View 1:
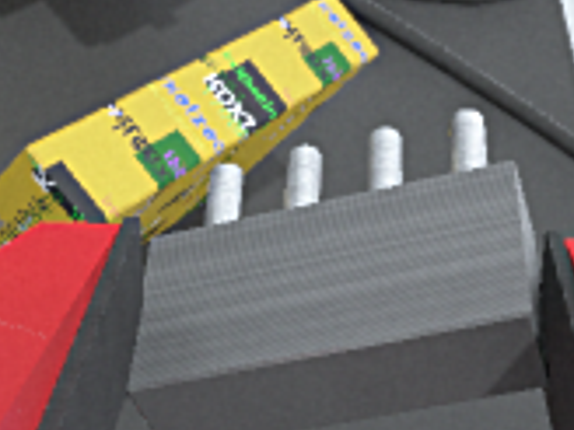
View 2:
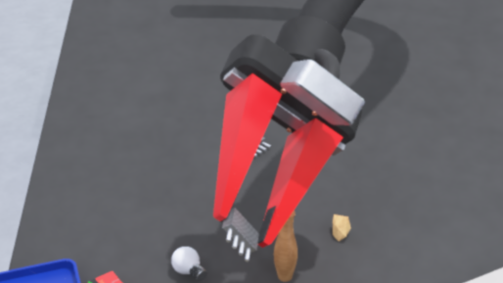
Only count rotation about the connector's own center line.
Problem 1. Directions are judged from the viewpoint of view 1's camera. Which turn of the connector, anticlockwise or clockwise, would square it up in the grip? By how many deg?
clockwise, 17.9°
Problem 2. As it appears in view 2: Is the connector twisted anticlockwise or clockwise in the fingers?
clockwise
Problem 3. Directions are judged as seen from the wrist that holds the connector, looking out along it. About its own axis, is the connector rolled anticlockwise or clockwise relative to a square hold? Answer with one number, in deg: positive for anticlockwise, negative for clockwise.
+17.9
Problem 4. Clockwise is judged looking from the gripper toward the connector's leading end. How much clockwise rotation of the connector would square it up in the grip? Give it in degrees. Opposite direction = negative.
+17.9
